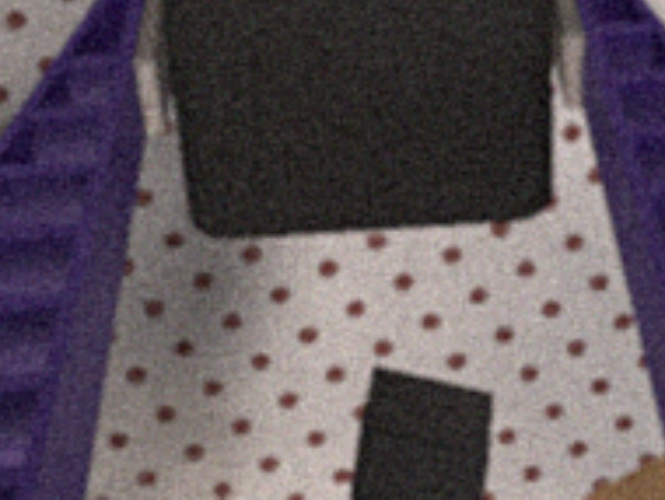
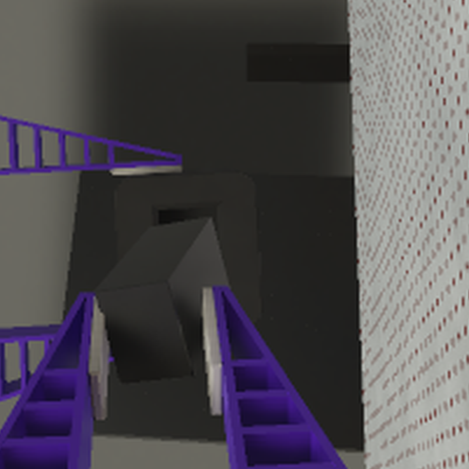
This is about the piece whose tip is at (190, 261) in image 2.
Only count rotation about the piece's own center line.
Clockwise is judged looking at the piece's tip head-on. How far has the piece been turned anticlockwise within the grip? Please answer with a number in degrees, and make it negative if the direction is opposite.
-12

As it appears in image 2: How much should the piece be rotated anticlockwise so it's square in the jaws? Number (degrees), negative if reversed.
-12

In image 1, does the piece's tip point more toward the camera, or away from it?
Toward

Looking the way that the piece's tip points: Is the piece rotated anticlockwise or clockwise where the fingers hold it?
Anticlockwise

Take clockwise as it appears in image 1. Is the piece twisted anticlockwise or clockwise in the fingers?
Clockwise
